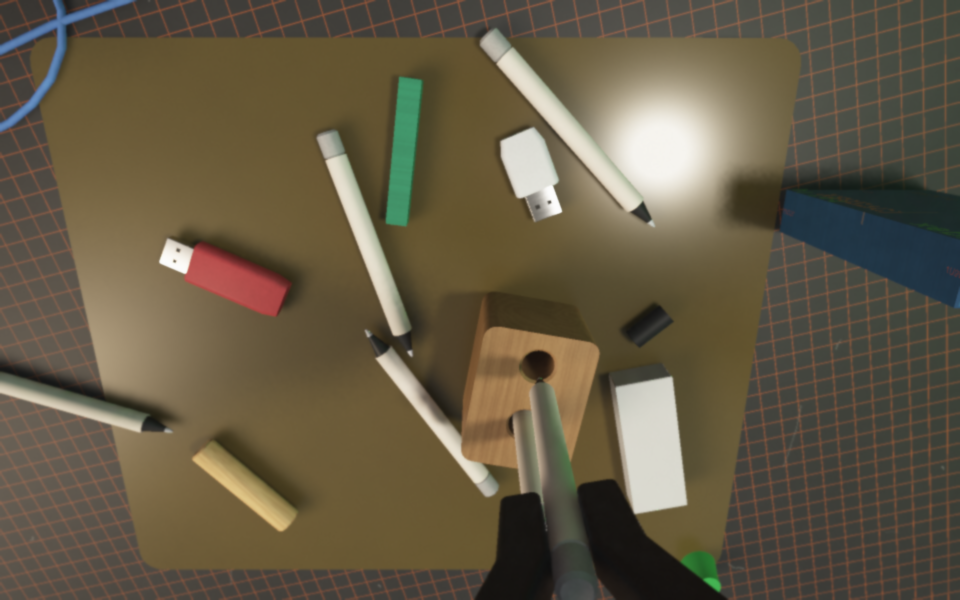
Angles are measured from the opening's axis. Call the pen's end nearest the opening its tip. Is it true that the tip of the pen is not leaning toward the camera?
Yes

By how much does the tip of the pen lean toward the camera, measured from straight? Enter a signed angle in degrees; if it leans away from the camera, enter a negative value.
-2°

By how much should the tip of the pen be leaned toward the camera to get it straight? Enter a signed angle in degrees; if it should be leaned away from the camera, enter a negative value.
2°

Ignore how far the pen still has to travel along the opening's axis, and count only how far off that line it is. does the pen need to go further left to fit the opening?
no
